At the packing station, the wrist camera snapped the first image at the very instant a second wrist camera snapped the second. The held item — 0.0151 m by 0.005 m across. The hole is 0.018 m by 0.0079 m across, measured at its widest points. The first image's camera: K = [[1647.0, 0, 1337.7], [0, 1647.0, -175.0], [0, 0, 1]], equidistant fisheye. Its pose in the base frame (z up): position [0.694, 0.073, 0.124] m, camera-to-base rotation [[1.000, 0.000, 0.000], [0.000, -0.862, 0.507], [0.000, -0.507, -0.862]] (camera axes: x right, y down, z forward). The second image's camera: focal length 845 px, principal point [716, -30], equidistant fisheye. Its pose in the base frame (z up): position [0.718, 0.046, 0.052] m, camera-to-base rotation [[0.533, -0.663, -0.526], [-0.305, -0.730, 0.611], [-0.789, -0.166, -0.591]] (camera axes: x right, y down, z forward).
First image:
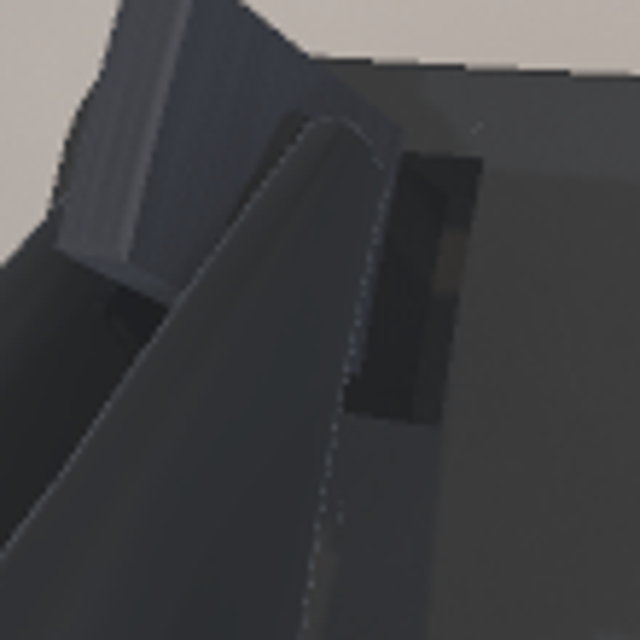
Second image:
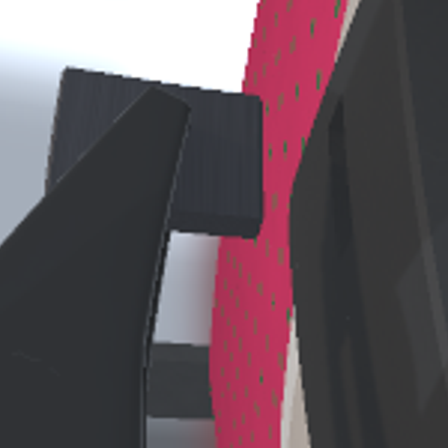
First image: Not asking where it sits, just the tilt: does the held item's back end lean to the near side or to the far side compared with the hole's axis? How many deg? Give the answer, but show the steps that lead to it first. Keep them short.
If it were straight, the held item would be seen about 36° from end-on
It's seen about 36° from end-on
Its back end leans 36 - 36 = 0°
Answer: 0 deg
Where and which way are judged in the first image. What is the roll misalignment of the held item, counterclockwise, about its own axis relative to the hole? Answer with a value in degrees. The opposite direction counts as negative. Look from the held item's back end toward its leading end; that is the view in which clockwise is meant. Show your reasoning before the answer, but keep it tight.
Across its leading end, its midline runs from [331, 363] to [374, 137]
Matched to the hole, that would run from [331, 363] to [374, 137]
So it's rolled about 0°
Answer: 0
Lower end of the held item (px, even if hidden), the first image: [351, 248]
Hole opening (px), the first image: [409, 284]
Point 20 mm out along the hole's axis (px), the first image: [237, 181]
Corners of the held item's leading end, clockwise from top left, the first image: [347, 135], [401, 140], [358, 367], [304, 359]
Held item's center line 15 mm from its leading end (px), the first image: [211, 162]
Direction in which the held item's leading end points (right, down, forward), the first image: [-0.01, 0.50, 0.86]
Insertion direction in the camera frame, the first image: [0.00, 0.51, 0.86]
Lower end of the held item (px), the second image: [260, 166]
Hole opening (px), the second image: [338, 177]
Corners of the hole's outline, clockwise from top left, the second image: [342, 91], [353, 233], [338, 264], [327, 128]
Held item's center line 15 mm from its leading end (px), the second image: [125, 150]
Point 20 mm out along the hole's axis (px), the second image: [164, 158]
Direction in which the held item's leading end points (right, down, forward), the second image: [0.79, 0.17, 0.60]
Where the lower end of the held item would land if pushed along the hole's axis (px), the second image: [341, 174]
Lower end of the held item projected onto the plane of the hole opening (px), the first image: [425, 291]
